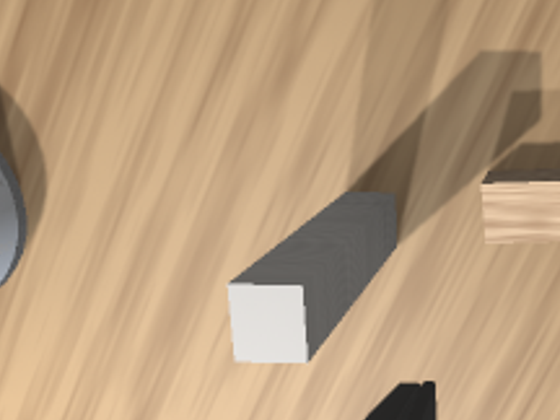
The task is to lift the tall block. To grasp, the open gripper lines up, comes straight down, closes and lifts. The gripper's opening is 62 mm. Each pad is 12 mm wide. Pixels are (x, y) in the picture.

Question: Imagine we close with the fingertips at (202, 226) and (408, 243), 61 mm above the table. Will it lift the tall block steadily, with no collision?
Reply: Yes
